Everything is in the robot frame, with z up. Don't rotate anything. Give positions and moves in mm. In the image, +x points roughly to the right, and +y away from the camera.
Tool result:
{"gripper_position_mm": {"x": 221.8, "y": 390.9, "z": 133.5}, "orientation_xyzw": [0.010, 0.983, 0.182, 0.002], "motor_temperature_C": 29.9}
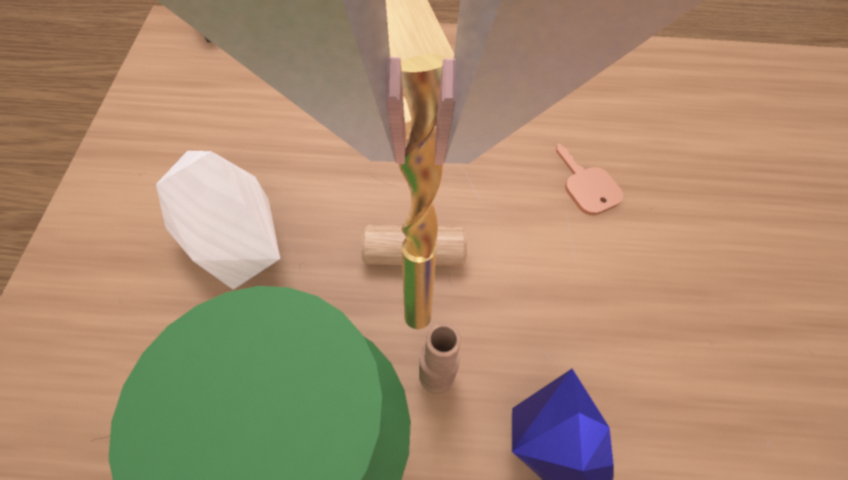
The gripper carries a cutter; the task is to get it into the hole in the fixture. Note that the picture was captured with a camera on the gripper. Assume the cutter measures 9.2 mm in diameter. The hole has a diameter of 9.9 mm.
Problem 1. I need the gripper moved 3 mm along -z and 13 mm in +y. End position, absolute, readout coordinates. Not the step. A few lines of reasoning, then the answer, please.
Now at {"x": 221.8, "y": 390.9, "z": 133.5}
Move by {"x": 0.0, "y": 13.0, "z": -3.0}
x: 221.8 + 0.0 = 221.8
y: 390.9 + 13.0 = 403.9
z: 133.5 - 3.0 = 130.5
So: {"x": 221.8, "y": 403.9, "z": 130.5}
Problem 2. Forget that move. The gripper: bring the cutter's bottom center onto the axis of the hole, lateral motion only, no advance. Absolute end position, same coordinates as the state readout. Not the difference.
{"x": 231.6, "y": 389.4, "z": 133.5}
